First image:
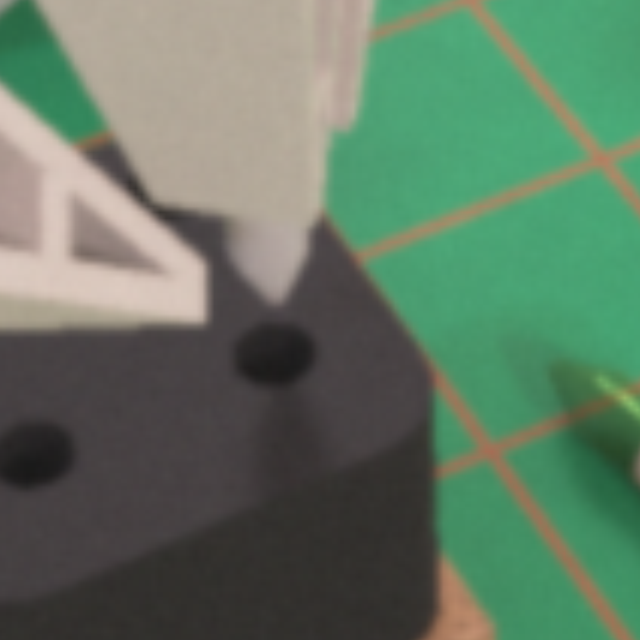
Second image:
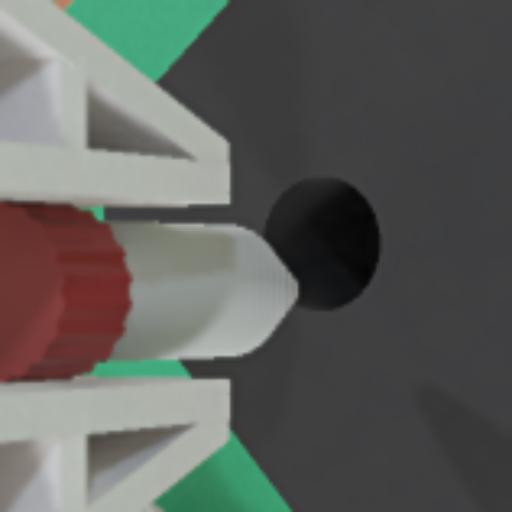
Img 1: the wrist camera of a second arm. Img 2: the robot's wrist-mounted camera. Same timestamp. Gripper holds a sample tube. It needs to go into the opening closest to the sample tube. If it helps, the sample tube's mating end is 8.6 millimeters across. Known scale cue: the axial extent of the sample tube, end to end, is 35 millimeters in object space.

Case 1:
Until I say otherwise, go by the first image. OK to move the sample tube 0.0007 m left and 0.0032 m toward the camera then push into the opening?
Yes. It's already straight, so go ahead.
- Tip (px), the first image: (274,296)
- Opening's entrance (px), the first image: (274,354)
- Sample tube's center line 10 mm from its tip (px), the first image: (266,231)
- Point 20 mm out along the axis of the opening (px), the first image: (260,226)
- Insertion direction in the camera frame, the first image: [0.06, 0.62, 0.79]
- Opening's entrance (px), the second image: (321,243)
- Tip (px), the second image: (284,290)
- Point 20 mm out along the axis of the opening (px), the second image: (165,239)
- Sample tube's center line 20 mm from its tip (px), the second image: (125,291)
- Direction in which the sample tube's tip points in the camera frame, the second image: [0.47, 0.00, 0.88]
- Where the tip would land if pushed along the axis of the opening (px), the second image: (326,290)
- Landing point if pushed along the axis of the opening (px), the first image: (278,331)
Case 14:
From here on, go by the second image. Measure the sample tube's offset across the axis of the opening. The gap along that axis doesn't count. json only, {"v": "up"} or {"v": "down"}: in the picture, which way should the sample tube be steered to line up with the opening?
{"v": "up"}
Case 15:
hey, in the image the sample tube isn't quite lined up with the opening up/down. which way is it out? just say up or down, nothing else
down
